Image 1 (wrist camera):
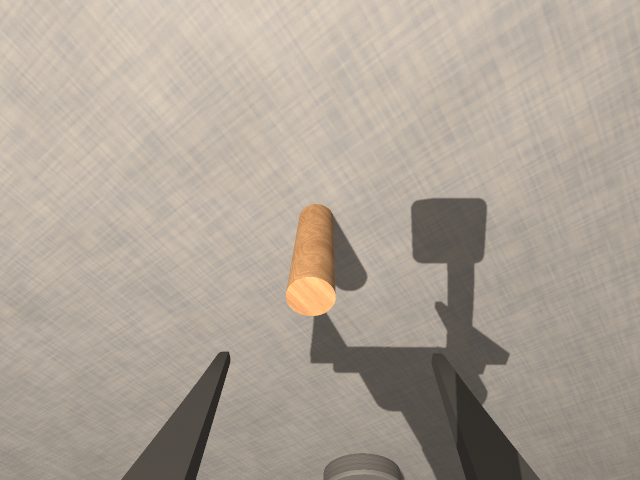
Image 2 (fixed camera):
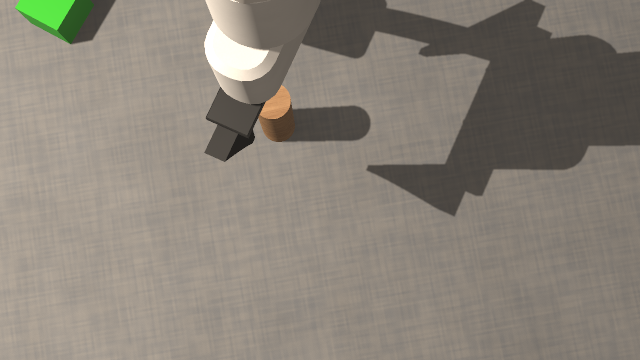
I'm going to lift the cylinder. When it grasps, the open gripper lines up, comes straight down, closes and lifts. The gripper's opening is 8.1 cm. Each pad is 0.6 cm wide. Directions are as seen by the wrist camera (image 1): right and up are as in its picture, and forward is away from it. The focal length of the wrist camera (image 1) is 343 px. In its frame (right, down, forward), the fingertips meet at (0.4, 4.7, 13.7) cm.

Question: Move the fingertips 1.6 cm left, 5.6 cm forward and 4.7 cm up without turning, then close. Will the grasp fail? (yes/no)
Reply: yes

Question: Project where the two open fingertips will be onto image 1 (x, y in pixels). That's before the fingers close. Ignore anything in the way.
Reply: (227, 239) and (370, 238)

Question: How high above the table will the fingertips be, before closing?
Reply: 4.5 cm

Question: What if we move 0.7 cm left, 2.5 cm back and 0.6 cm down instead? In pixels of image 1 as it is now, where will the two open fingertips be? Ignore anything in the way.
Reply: (187, 400) and (434, 404)

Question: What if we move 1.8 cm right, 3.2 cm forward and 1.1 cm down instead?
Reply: (283, 356) and (448, 357)

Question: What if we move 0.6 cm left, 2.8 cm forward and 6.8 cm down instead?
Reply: (232, 475) and (400, 479)

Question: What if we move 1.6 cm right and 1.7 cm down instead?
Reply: (270, 398) and (472, 401)
